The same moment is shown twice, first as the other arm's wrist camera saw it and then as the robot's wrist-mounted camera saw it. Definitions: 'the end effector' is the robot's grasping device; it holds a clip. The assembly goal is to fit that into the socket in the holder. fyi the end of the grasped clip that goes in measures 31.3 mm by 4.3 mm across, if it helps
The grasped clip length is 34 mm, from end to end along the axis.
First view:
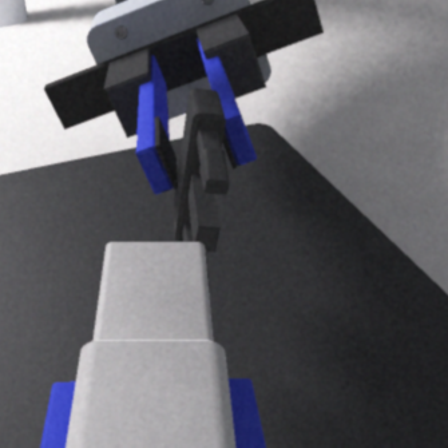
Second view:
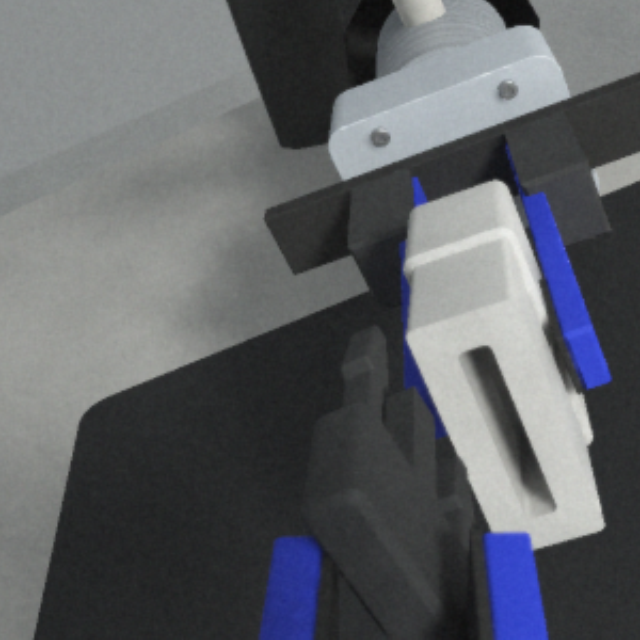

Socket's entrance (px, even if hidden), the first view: (156, 328)
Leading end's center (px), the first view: (207, 241)
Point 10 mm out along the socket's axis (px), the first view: (156, 288)
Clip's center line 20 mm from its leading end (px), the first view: (199, 184)
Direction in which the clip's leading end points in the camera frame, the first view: [0.02, 0.46, -0.89]
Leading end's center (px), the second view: (410, 405)
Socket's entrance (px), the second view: (509, 434)
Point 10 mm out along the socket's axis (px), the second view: (513, 480)
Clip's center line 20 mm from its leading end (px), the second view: (409, 515)
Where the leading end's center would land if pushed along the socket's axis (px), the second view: (413, 373)
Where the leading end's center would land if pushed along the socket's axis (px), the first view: (210, 271)
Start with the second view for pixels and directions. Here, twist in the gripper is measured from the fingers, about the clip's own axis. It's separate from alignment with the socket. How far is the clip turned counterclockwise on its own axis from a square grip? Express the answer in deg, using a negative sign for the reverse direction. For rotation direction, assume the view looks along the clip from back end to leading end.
28
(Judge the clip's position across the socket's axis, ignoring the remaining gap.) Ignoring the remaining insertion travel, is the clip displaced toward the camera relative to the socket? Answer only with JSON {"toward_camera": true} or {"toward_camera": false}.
{"toward_camera": true}
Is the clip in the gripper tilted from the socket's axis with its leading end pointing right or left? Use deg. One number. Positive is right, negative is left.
-2
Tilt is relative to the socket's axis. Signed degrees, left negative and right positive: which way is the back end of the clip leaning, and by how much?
+2°
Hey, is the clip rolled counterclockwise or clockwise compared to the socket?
Counterclockwise
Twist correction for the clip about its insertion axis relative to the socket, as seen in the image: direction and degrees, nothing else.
clockwise 6°
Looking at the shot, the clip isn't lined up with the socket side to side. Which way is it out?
Left
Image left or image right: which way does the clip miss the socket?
Image left
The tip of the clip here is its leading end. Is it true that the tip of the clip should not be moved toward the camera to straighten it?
Yes
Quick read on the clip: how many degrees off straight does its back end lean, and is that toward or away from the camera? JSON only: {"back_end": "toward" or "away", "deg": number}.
{"back_end": "away", "deg": 2}
